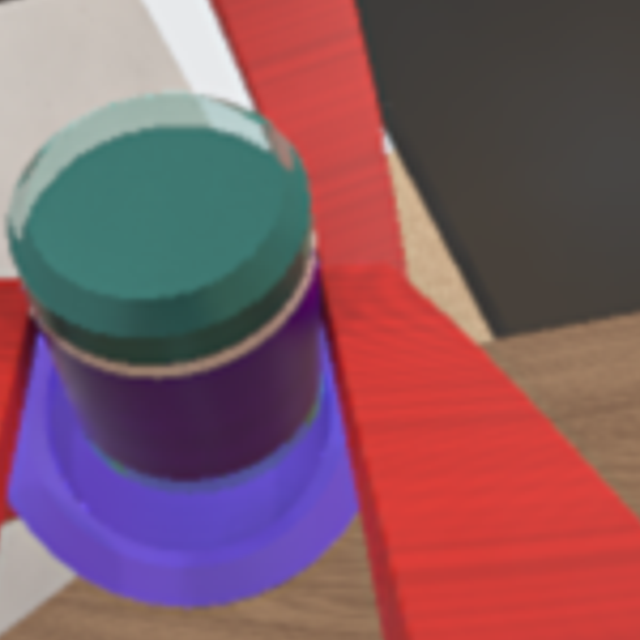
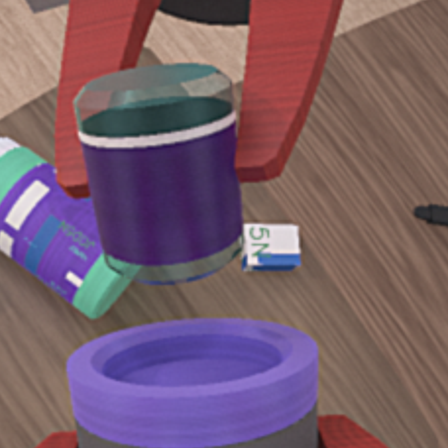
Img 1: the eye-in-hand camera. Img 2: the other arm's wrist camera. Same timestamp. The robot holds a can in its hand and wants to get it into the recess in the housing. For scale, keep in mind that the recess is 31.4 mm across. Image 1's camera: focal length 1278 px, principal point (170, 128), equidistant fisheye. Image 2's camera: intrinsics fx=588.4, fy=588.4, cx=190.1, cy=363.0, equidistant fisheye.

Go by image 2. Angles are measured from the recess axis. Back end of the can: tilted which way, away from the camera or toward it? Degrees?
Toward the camera, 20°
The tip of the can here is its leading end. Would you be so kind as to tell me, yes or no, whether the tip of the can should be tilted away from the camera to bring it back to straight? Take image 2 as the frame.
No
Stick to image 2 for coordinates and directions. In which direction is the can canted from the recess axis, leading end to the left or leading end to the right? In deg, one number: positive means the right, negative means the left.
3
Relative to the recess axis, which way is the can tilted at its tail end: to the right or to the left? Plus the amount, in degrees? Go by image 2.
3° left
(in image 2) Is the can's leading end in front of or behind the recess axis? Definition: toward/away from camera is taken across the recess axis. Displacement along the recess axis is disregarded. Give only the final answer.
Behind
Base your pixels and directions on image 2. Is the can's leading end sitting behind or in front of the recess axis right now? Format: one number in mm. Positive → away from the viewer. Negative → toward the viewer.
1.9
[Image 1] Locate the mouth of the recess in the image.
(186, 405)
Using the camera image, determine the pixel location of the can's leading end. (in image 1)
(200, 389)
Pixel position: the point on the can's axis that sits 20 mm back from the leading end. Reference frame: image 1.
(171, 270)
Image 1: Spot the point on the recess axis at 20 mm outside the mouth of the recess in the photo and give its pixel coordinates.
(174, 370)
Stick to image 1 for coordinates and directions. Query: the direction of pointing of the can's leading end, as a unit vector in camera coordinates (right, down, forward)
[0.13, 0.65, 0.74]
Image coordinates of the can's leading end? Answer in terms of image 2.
(175, 255)
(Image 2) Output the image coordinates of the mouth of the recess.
(191, 350)
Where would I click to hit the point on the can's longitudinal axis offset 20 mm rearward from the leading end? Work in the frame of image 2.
(159, 142)
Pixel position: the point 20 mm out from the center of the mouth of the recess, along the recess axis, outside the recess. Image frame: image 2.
(183, 234)
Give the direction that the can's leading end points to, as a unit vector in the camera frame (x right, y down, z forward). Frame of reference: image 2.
[0.11, 0.78, 0.62]
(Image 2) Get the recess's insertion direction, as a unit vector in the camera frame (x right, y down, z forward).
[0.07, 0.94, 0.32]
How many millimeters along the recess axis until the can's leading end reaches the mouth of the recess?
16.4 mm
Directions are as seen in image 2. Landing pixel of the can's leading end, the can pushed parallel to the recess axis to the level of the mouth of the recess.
(182, 347)
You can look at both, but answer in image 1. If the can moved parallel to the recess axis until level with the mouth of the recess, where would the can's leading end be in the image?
(206, 416)
